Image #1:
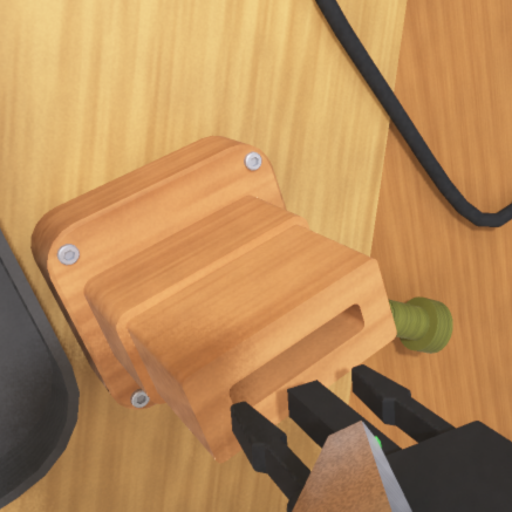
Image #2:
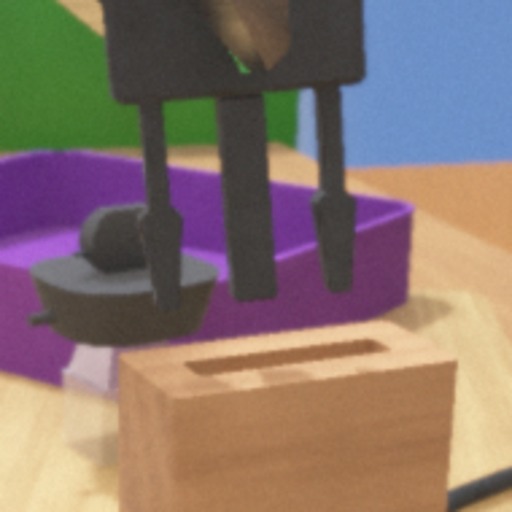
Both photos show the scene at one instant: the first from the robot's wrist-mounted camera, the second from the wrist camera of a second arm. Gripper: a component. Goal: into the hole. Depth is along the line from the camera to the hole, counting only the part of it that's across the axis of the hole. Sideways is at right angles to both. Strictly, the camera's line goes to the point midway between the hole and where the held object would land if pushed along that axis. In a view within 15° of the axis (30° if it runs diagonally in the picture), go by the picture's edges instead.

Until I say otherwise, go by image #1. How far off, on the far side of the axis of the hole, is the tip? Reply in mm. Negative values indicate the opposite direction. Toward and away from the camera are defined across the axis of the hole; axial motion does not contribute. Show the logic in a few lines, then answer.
Image #1: tip at x=301, y=396, hole at x=300, y=356
Image #2: tip at x=253, y=297, hole at x=289, y=356
Let g be the gap along the axis, d the offset away from image #1's camera, and s the offset downward in image #1
s ≈ 5.6 mm
In image #1 it looks 4.2 mm out along the axis: 0.66 g + 0.75 d - 0.02 s = 4.2
In image #2 it looks 7.9 mm out along the axis: 0.95 g - 0.18 d - 0.25 s = 7.9
Solving: g = 9.3 mm, d = -2.5 mm
Answer: -2.5
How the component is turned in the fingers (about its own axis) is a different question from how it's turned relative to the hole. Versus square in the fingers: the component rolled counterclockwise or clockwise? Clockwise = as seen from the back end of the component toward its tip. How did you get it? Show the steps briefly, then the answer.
Across its tip, its midline runs from x=231, y=419 to x=365, y=376
Square in the fingers, that would run from x=245, y=453 to x=354, y=343
So it's rolled about 32° clockwise
Answer: Clockwise
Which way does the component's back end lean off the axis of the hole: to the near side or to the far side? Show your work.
If it were straight, the component would be seen about 43° from end-on
It's seen about 37° from end-on
Its back end leans 43 - 37 = 6° to the near side, so its tip points to the far side
Answer: Near side
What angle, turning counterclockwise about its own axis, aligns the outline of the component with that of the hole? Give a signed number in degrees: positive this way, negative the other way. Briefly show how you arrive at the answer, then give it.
Across its tip, its midline runs from x=231, y=419 to x=365, y=376
Matched to the hole, that would run from x=236, y=439 to x=361, y=357
So it's rolled about 17° clockwise
Answer: 17
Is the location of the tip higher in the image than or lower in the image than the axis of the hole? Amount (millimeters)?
Lower, 5.6 mm
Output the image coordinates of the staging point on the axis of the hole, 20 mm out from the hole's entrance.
x=364, y=402
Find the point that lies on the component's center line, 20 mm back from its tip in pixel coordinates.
x=361, y=450
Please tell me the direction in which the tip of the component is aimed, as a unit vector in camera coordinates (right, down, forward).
[-0.50, -0.16, 0.85]
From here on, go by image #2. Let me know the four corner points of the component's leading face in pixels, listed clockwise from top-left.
x=155, y=303, x=344, y=283, x=352, y=291, x=159, y=312
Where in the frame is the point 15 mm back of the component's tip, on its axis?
x=245, y=188
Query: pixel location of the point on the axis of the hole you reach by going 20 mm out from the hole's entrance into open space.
x=295, y=217
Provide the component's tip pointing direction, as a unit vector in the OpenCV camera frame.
[0.07, 0.96, 0.28]
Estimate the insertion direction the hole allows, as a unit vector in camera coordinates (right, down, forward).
[-0.03, 0.94, 0.33]
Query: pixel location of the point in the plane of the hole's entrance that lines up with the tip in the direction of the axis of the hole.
x=251, y=361
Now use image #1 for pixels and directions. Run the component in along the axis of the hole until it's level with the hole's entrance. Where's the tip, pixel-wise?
x=275, y=375
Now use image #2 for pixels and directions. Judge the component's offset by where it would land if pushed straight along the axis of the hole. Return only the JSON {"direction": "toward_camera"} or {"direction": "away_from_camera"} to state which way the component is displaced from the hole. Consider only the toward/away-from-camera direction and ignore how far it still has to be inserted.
{"direction": "toward_camera"}
